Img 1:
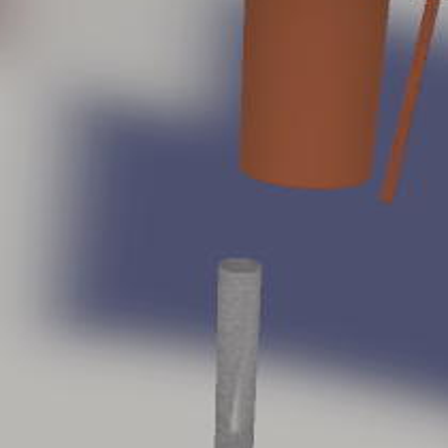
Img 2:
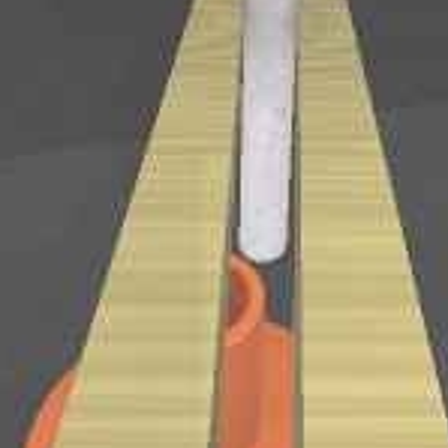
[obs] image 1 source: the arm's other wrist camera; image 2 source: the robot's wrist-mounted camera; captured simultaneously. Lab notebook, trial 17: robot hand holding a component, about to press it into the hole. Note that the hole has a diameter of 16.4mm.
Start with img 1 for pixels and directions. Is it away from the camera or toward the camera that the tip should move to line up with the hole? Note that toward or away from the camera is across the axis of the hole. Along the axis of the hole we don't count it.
Away
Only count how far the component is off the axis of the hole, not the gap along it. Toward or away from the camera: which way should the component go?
Away from the camera
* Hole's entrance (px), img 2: (198,296)
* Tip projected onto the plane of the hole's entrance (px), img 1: (243,173)
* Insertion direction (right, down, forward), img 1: [0.07, -0.88, -0.47]
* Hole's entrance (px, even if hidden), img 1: (305,171)
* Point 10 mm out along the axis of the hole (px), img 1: (301,231)
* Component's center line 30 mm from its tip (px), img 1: (234,420)
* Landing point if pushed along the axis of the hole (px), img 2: (260,313)
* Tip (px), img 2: (262,243)
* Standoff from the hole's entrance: 15.3 mm
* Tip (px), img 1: (240,265)
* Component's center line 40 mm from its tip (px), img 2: (270,32)
